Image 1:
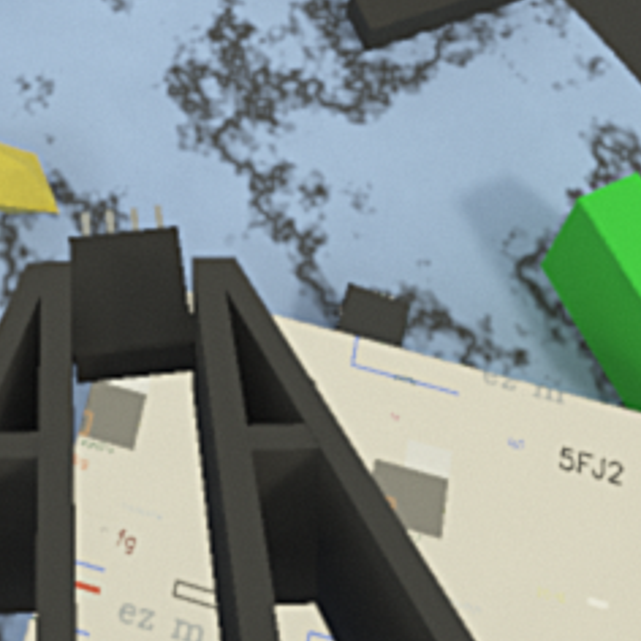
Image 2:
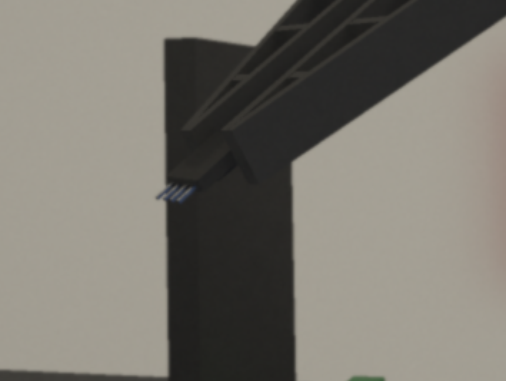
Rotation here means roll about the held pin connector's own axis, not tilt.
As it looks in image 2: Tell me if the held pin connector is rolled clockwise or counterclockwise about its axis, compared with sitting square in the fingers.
clockwise
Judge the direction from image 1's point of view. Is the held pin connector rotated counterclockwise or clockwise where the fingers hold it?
counterclockwise
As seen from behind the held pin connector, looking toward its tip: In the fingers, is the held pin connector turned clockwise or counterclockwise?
counterclockwise
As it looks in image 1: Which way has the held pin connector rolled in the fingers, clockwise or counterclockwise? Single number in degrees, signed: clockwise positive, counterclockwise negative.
-4
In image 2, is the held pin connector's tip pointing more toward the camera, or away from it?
toward
